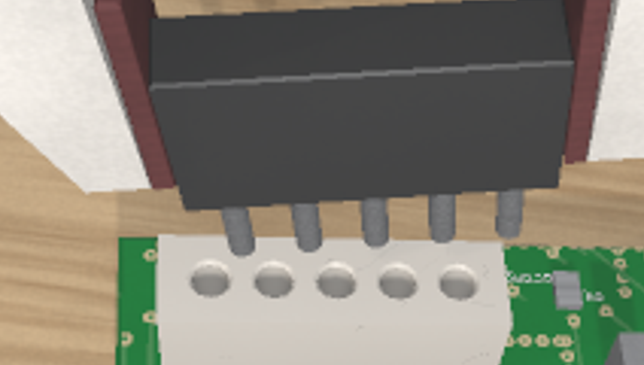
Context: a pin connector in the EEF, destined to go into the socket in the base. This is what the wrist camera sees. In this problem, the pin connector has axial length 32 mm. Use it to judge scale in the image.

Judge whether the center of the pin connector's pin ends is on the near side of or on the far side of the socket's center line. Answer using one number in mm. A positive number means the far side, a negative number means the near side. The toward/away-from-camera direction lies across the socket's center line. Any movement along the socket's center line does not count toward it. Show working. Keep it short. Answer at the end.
Lower end at [376, 237], socket at [336, 280]
Gap along the axis ≈ 12.2 mm
Pushed straight in, it lands at [367, 295]
Its miss has a component of 10.1 px to the near side
Scale that way ≈ 6.45 px/mm
Offset = 10.1 / 6.45 = 1.6 mm
=> -1.6
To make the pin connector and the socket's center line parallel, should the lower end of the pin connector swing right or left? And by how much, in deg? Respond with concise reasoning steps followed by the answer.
Lower end at [376, 237]
30 mm back along its center line: [361, 54]
If it were straight, that would be at [404, 53]
The difference has a component of 42.5 px left
At about 10.16 px/mm, that's 42.5 / 10.16 = 4.2 mm
Its top leans asin(4.2 / 30) = 8° that way, so its lower end points right
=> left, 8°
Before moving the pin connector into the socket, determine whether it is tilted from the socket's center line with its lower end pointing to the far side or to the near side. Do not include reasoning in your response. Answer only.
far side
